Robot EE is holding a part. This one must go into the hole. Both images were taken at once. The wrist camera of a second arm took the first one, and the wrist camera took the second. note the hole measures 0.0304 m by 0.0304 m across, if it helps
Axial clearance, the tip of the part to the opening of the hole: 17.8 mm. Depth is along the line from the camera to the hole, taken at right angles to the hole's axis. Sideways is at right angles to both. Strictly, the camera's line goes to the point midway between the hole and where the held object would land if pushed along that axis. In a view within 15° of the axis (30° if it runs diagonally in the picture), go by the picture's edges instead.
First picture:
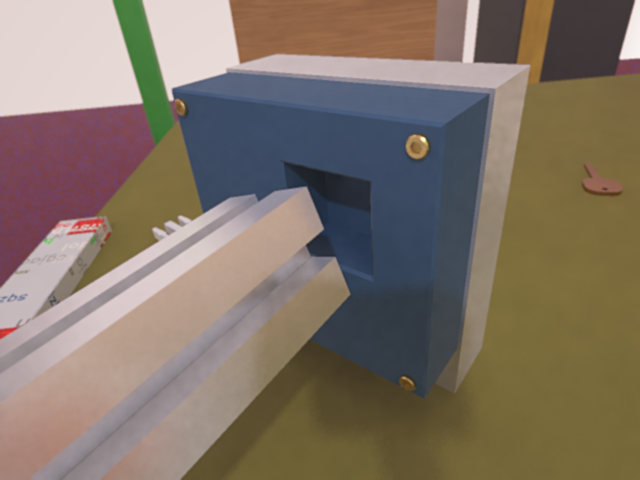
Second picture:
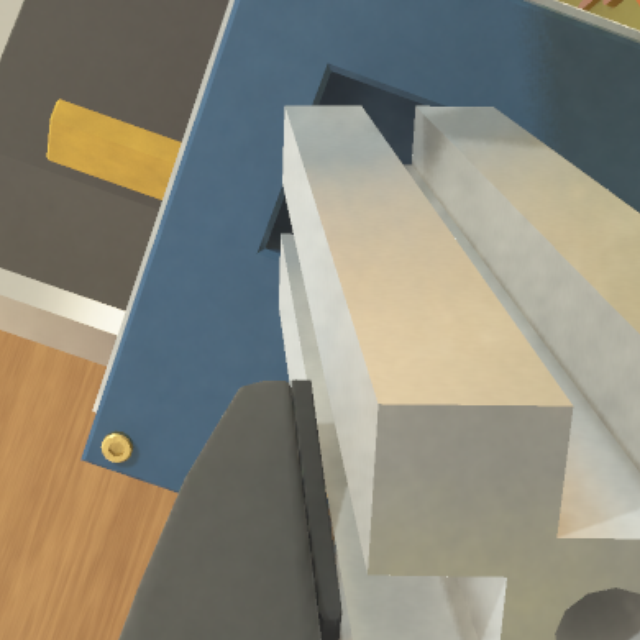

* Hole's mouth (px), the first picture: [325, 220]
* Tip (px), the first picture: [287, 243]
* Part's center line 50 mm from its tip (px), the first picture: [120, 378]
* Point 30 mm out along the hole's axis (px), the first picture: [253, 272]
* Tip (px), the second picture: [382, 209]
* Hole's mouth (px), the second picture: [385, 194]
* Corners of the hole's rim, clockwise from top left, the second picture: [331, 71], [511, 137], [435, 310], [264, 250]
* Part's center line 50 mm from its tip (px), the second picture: [432, 303]
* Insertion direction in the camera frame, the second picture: [0.08, -0.39, 0.92]
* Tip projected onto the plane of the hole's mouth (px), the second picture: [375, 184]
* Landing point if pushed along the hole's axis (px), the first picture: [328, 215]

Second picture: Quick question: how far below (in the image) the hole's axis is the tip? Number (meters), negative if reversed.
-0.0017

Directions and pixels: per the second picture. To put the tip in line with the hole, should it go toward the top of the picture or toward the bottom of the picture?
Down

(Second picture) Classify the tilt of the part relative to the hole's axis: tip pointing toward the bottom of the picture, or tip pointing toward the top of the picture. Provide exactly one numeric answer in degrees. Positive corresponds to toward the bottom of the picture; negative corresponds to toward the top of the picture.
+1

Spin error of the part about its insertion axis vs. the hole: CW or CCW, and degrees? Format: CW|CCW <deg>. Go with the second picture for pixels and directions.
CCW 19

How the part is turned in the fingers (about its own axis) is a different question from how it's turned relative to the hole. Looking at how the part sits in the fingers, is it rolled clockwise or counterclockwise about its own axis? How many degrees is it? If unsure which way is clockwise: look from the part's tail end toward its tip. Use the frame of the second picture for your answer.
0°

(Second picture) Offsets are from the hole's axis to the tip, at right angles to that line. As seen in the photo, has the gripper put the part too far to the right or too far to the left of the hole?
It has put it too far to the left.

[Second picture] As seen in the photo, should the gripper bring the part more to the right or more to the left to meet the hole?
It should bring it more to the right.
